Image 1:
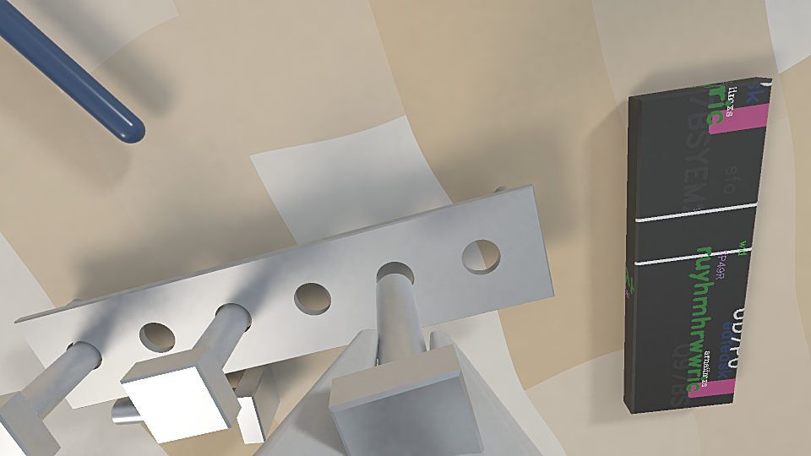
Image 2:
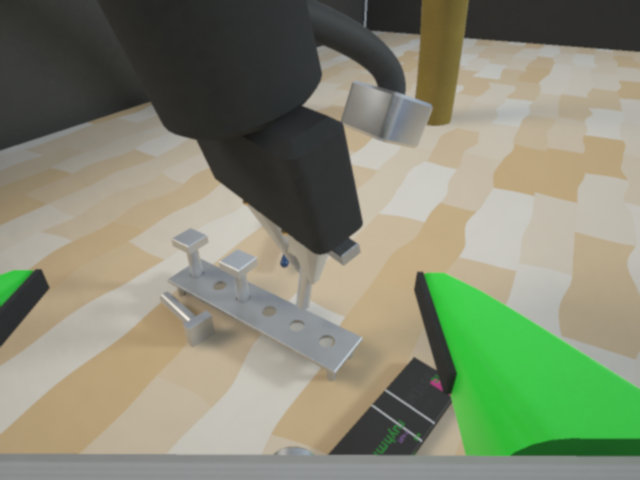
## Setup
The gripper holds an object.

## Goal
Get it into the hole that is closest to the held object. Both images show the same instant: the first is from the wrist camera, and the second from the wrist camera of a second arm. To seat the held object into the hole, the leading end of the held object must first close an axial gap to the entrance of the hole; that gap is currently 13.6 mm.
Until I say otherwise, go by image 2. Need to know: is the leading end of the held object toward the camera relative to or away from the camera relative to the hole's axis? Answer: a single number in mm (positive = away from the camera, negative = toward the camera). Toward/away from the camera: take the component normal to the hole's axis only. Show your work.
Image 2: tip at (302,305), hole at (296,325)
Image 1: tip at (394,288), hole at (395,278)
Let g be the gap along the axis, d the offset away from image 2's camera, and s the offset to the right in image 2
s ≈ 3.9 mm
In image 2 it looks 11.2 mm out along the axis: 0.7 g + 0.71 d - 0.01 s = 11.2
In image 1 it looks 2.2 mm out along the axis: 0.46 g - 0.46 d - 0.76 s = 2.2
Solving: g = 13.6 mm, d = 2.4 mm
Answer: 2.4

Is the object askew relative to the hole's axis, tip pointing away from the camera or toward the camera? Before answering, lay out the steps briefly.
Tip at (302,305)
20 mm back along its center line: (305,280)
If it were straight, that would be at (301,279)
The difference has a component of 0.6 px toward the camera
At about 1.13 px/mm, that's 0.6 / 1.13 = 0.5 mm
Its tail end leans asin(0.5 / 20) = 1° that way, so its tip points away from the camera
Answer: Away

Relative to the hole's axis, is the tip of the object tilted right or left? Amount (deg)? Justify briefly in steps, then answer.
Tip at (302,305)
20 mm back along its center line: (305,280)
If it were straight, that would be at (301,279)
The difference has a component of 4.0 px right
At about 1.77 px/mm, that's 4.0 / 1.77 = 2.3 mm
Its tail end leans asin(2.3 / 20) = 7° that way, so its tip points left
Answer: 7° left
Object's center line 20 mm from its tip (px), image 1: (400,335)
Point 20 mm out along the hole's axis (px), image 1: (391,323)
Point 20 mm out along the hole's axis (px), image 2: (295,300)
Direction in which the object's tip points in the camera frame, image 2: [-0.11, 0.81, 0.57]
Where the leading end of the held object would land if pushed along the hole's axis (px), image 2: (303,322)
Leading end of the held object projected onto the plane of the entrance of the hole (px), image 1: (396,262)
